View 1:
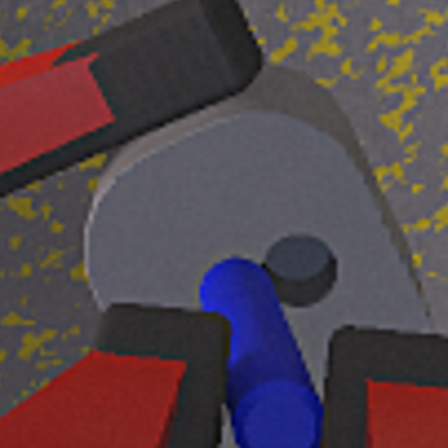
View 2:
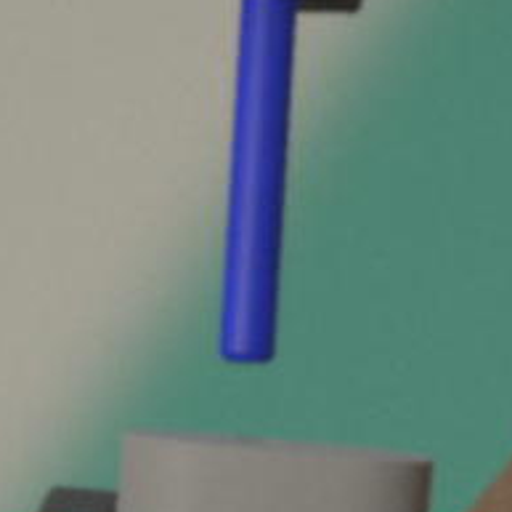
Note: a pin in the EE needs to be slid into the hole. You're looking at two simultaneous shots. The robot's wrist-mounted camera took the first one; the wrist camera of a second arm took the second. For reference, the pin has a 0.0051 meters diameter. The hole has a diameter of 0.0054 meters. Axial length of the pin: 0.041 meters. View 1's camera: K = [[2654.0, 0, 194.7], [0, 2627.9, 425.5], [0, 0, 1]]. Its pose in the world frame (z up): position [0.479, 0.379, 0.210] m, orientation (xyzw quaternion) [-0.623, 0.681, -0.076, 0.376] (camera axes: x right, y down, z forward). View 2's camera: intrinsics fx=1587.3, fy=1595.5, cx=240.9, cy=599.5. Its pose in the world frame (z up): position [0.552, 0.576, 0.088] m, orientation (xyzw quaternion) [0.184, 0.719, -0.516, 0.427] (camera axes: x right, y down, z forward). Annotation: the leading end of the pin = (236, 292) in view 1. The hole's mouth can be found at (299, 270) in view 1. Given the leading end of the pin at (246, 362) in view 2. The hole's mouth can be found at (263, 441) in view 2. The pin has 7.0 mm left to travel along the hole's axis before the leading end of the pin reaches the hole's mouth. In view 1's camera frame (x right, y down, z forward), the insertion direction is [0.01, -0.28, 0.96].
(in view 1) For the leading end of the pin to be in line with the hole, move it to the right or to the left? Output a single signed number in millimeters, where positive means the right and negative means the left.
5
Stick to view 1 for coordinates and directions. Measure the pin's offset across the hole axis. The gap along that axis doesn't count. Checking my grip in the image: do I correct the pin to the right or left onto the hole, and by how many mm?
Right, 5 mm
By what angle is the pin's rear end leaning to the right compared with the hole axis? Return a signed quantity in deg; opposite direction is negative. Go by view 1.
3
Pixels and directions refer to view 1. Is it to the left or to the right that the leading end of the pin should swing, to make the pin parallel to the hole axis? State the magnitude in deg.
3° right
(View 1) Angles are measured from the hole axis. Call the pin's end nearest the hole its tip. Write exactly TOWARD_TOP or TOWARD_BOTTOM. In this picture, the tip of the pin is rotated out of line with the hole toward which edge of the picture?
TOWARD_BOTTOM
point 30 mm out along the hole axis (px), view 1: (312, 381)
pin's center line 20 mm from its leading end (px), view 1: (255, 350)
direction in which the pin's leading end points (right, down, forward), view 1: [-0.04, -0.23, 0.97]
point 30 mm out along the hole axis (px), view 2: (292, 103)
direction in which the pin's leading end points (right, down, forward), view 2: [-0.06, 1.00, 0.07]
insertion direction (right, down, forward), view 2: [-0.09, 0.99, 0.14]
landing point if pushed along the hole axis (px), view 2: (239, 441)
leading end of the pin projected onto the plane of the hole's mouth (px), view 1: (235, 269)
